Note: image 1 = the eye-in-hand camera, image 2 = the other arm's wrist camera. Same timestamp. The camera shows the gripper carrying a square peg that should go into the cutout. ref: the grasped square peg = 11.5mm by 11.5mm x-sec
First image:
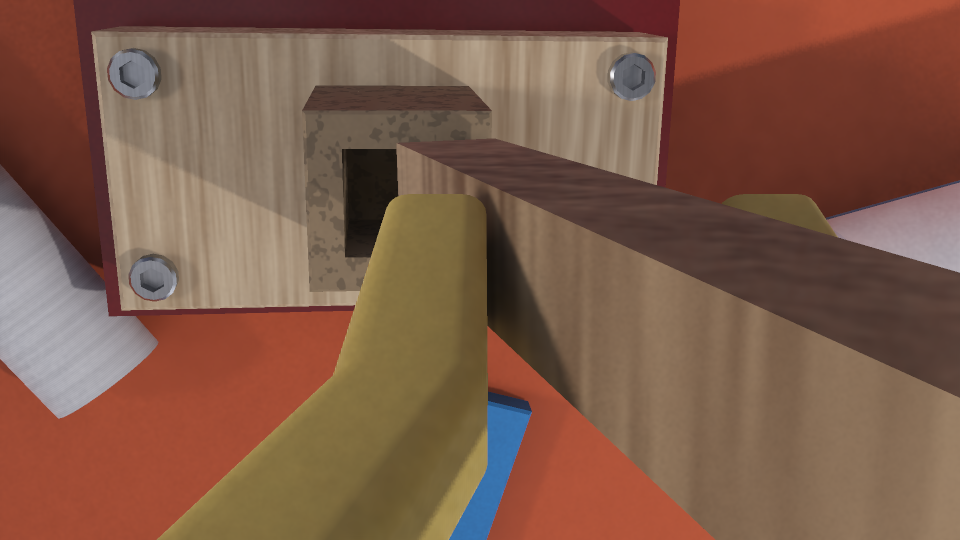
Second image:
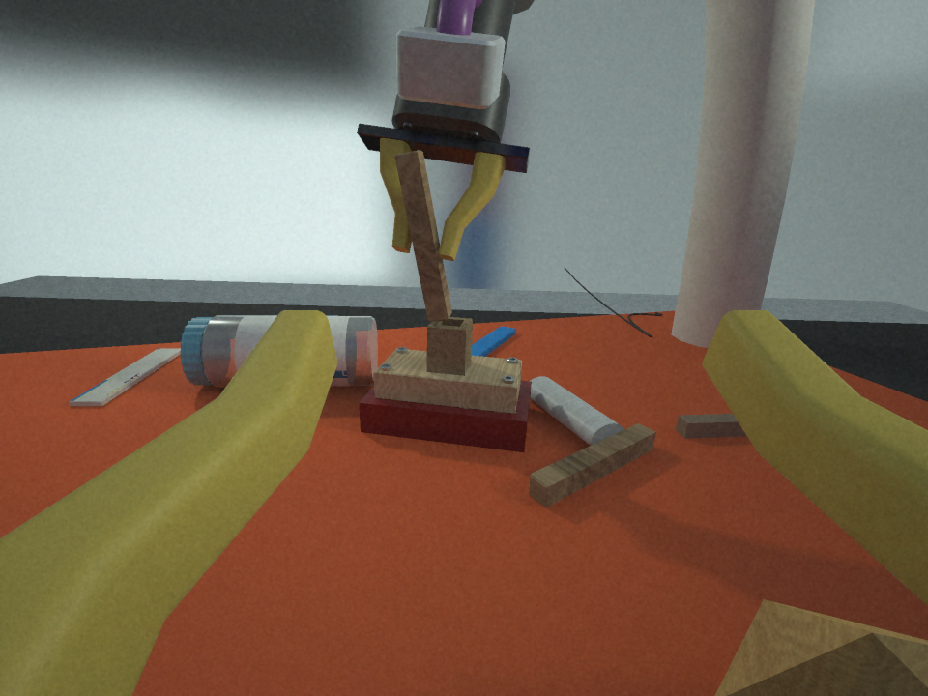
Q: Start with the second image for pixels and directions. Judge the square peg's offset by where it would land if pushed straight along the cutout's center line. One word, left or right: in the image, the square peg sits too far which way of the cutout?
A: left
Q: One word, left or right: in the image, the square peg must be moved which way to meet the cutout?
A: right
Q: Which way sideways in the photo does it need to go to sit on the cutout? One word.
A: right
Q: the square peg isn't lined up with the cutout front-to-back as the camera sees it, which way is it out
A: forward, toward the camera
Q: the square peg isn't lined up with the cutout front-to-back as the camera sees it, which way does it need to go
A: back, away from the camera
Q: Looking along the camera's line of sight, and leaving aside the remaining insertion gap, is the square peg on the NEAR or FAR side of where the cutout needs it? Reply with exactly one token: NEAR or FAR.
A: NEAR
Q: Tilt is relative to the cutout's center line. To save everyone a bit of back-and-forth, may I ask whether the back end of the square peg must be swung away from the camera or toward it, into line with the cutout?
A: Away
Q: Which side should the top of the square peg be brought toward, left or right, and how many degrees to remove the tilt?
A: Right, 11°
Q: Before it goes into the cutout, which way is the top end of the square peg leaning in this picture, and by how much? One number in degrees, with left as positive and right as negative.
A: 11°
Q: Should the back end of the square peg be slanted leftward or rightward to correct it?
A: It should be slanted rightward.
